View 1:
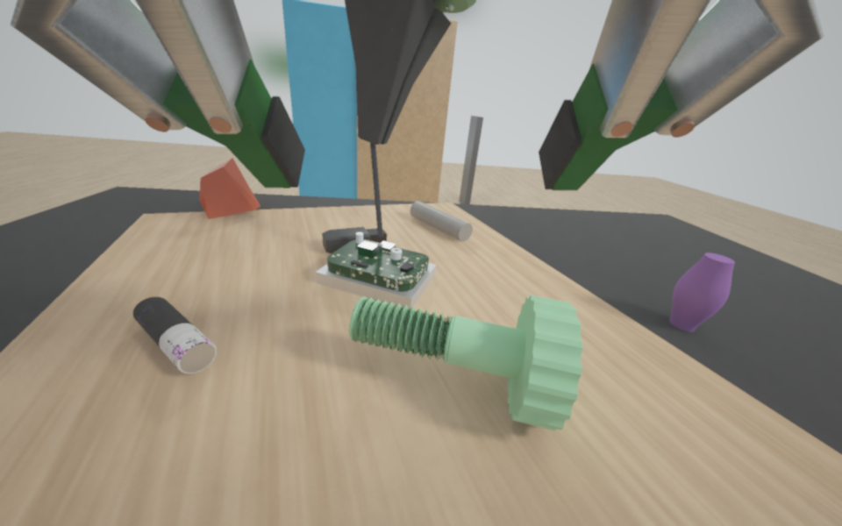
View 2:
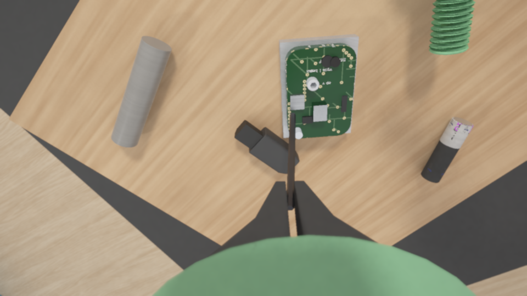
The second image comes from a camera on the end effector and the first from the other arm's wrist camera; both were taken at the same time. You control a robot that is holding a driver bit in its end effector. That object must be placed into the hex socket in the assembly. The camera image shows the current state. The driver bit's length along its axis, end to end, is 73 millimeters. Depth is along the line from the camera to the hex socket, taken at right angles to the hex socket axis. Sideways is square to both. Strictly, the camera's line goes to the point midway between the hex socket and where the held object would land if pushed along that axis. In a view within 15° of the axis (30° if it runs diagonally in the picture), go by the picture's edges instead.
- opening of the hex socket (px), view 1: (396, 249)
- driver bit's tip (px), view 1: (380, 237)
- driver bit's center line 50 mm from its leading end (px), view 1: (374, 163)
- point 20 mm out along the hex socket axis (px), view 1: (397, 221)
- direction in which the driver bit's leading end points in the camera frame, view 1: [0.04, 0.96, 0.26]
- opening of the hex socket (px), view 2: (313, 85)
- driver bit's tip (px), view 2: (292, 114)
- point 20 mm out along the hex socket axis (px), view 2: (319, 97)
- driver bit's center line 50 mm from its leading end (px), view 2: (291, 172)
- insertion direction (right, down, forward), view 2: [-0.03, -0.51, 0.86]
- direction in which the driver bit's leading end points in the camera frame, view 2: [0.09, -0.67, 0.74]
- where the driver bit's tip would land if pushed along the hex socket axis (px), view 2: (292, 114)
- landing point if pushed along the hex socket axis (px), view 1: (380, 237)
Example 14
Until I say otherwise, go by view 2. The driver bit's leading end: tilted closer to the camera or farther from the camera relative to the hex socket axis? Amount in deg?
closer, 7.7°
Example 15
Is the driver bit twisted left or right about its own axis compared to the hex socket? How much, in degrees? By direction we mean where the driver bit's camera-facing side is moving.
Can't tell exactly from this view: somewhere between 21.0° left and 18.0° right. A closer look or another angle would help.
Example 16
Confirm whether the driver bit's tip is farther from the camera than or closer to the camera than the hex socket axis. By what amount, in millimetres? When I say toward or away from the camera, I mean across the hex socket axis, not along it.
farther, 12.8 mm
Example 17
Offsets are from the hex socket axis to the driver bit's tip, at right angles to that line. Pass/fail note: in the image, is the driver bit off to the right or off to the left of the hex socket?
Off to the left
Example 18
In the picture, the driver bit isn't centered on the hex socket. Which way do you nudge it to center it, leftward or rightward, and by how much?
Rightward, 18.0 mm
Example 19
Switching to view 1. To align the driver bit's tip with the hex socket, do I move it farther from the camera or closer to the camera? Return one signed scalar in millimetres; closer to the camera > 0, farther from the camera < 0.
19.1
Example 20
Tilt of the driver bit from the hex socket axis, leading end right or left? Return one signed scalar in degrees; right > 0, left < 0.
6.5
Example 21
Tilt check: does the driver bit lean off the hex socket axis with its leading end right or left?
right
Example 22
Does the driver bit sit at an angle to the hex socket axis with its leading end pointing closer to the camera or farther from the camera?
closer
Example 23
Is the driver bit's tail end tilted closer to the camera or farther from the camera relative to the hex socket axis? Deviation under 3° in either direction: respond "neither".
farther
